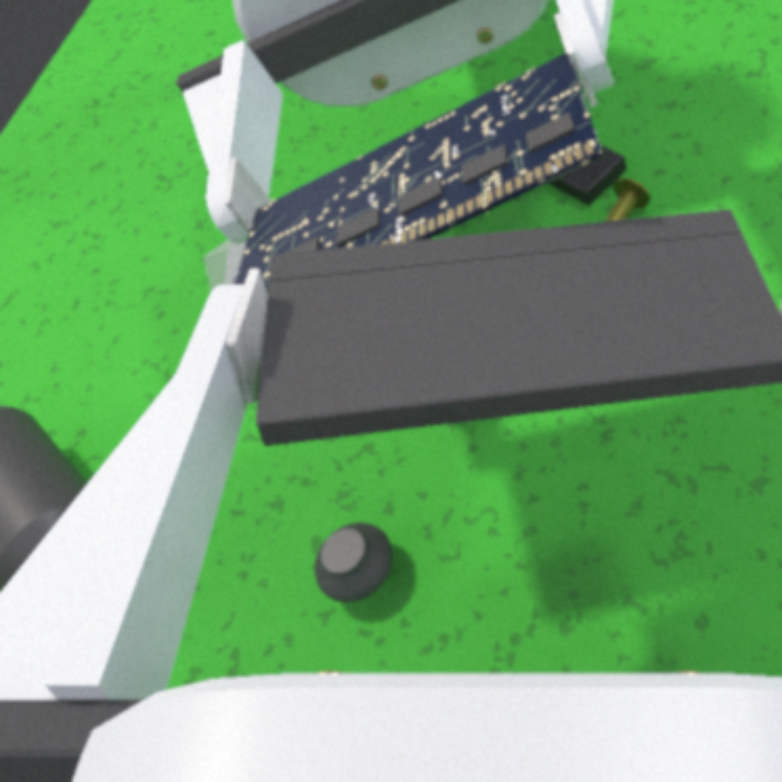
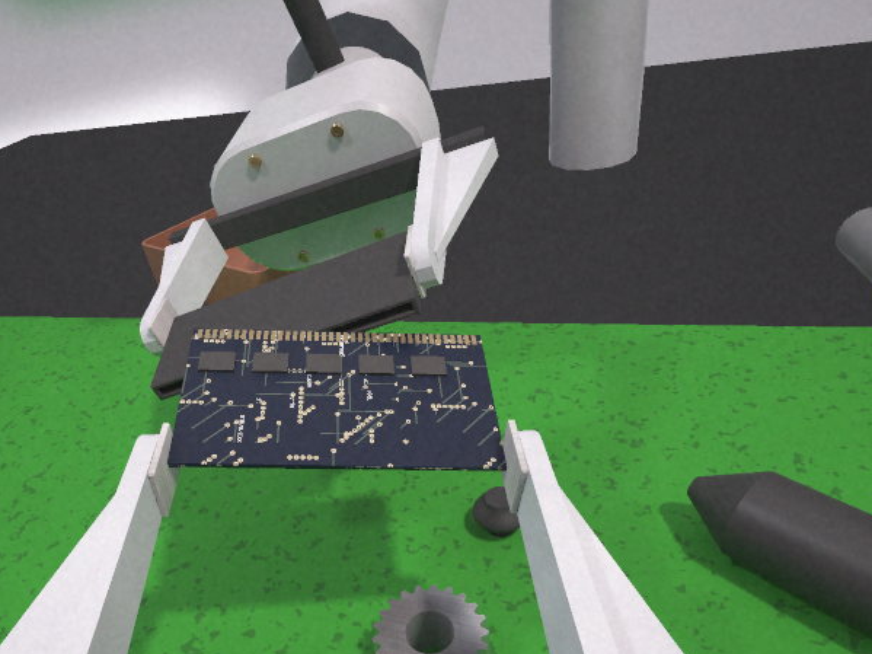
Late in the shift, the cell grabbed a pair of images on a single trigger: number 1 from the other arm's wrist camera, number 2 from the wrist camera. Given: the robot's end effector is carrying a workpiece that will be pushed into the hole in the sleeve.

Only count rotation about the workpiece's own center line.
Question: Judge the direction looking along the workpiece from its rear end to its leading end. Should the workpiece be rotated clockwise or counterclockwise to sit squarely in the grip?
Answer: counterclockwise
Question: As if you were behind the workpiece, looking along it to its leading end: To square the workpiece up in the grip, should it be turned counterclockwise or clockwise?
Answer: counterclockwise
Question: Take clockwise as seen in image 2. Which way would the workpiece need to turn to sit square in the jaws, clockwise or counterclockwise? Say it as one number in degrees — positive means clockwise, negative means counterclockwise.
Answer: -3
